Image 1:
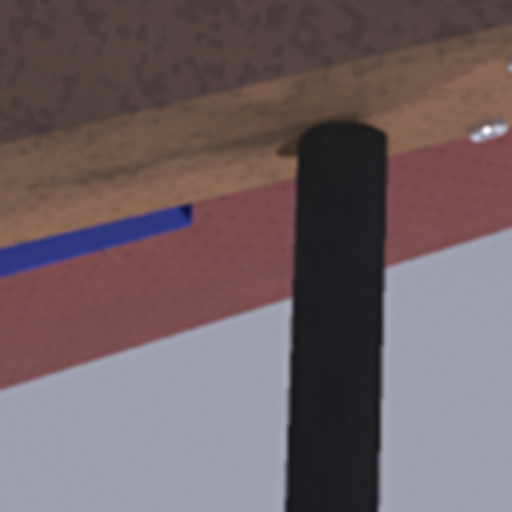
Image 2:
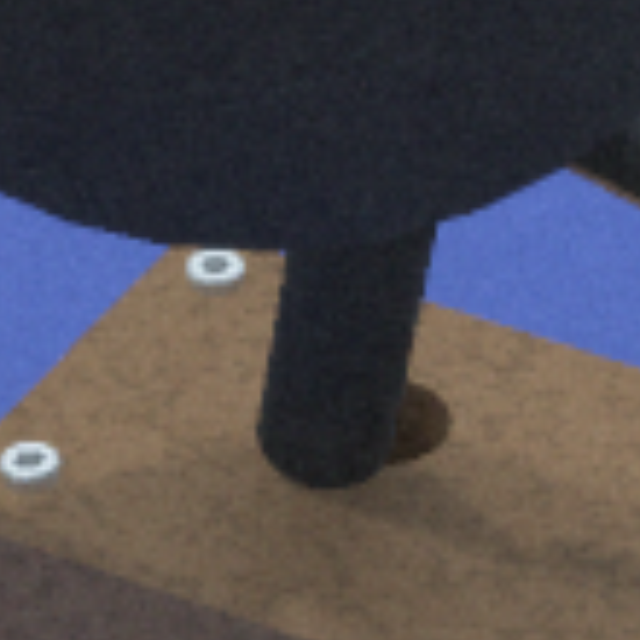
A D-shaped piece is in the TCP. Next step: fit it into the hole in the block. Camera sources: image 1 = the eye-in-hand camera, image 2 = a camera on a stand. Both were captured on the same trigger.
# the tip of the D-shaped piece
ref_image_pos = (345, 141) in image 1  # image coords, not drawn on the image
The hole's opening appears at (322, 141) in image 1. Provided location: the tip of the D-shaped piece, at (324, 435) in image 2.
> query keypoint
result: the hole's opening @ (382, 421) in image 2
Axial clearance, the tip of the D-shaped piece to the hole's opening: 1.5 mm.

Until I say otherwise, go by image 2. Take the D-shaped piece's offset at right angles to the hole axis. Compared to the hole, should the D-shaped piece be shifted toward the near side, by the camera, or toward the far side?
Toward the far side, 3.3 mm.
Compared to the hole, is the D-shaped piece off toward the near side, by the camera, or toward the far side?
Toward the near side, 3.3 mm.
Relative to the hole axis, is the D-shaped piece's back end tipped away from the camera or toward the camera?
toward
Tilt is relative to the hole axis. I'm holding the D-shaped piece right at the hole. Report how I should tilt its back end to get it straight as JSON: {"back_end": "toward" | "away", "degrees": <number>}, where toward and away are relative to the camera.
{"back_end": "away", "degrees": 18}
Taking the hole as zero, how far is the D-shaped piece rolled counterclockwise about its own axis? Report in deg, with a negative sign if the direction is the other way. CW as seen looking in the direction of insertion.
-25
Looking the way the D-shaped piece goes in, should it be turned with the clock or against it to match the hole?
Against it
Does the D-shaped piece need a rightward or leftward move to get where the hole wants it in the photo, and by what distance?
Rightward, 3.9 mm
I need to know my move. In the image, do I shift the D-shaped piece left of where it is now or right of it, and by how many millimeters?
Right of it, 3.9 mm
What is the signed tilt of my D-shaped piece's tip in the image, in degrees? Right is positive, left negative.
-8°
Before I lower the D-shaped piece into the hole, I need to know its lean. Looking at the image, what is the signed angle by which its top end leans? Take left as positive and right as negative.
-8°
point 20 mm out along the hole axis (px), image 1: (370, 340)
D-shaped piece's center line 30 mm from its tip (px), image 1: (336, 450)
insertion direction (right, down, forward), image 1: [-0.24, -0.97, -0.05]
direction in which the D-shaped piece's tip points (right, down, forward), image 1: [0.03, -0.99, 0.16]
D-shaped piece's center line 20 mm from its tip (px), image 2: (356, 262)
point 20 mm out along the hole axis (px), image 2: (373, 181)
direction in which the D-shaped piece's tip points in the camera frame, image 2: [-0.21, 0.51, 0.83]
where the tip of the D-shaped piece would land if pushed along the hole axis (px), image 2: (325, 453)
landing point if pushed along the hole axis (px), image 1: (341, 125)
